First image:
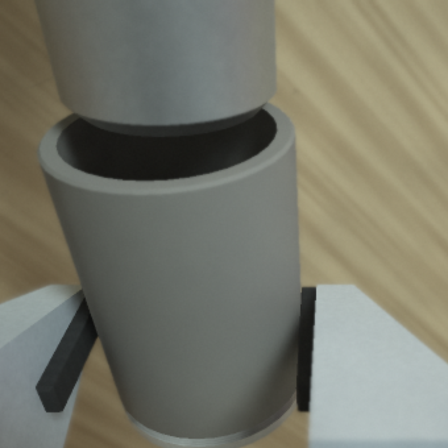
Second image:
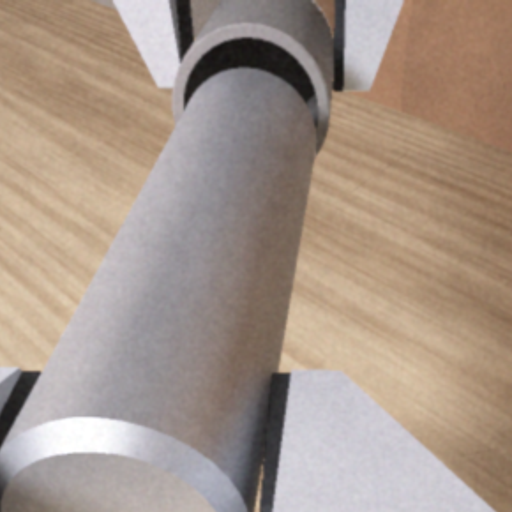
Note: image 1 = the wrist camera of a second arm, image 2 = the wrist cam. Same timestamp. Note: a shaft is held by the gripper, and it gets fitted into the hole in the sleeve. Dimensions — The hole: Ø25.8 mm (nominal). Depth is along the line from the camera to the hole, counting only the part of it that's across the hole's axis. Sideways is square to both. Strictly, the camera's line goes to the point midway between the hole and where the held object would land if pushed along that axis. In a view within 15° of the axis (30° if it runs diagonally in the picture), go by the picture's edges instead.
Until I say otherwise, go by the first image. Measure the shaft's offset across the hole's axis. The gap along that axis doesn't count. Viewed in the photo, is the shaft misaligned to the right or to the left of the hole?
Right
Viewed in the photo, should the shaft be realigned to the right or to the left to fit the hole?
Left
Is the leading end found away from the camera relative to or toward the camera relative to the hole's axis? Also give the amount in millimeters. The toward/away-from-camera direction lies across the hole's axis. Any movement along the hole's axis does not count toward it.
Away, 3.7 mm
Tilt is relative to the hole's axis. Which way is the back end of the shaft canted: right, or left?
It's canted right.
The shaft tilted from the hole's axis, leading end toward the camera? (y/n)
Yes
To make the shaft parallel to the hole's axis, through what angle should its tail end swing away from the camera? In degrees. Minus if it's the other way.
-2
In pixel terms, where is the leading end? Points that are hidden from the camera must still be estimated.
(173, 104)
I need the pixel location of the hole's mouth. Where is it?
(169, 131)
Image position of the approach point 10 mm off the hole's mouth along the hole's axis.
(153, 41)
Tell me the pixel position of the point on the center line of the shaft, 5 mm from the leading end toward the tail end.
(167, 60)
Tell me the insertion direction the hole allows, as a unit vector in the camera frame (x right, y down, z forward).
[0.00, 0.75, 0.66]
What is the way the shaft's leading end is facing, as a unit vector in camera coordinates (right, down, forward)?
[-0.02, 0.77, 0.63]
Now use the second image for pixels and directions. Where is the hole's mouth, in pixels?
(250, 111)
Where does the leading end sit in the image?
(250, 135)
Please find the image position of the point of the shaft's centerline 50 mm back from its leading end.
(206, 265)
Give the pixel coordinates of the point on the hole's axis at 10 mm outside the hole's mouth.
(245, 129)
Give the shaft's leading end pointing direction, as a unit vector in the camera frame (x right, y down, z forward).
[0.07, -0.67, 0.74]
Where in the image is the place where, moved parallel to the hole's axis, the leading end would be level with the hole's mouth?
(251, 132)
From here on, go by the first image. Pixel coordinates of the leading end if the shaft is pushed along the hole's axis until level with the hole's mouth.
(176, 118)
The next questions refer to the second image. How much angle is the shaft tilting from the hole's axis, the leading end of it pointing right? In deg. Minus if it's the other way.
1
